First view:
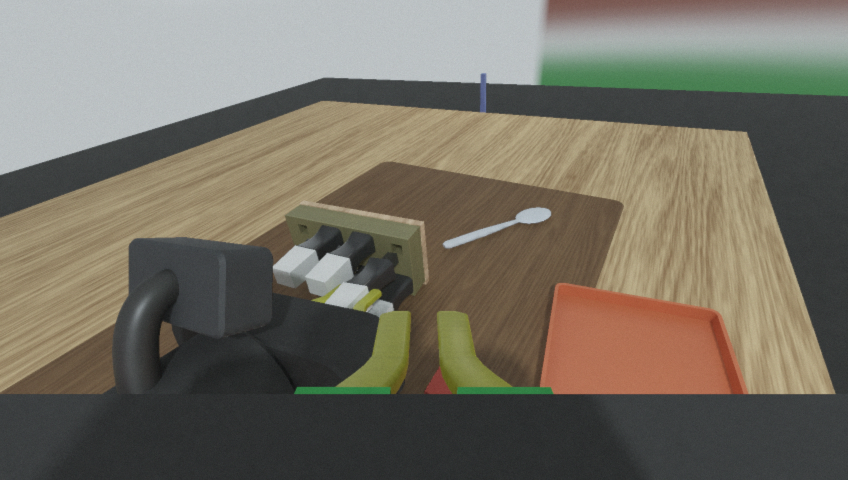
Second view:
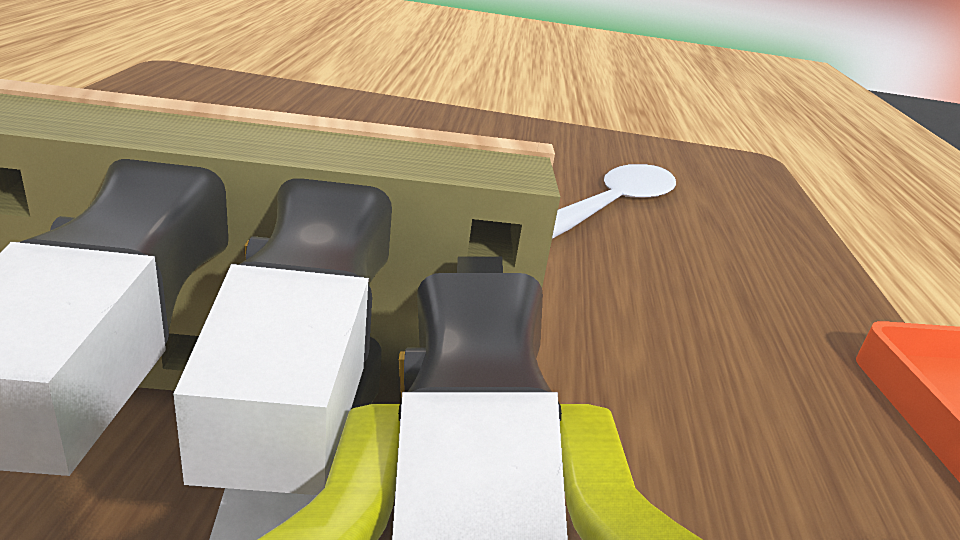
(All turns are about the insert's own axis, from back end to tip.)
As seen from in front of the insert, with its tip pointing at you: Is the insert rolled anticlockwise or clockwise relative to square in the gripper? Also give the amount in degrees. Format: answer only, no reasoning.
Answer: 0°

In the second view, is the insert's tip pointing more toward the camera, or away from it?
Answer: away
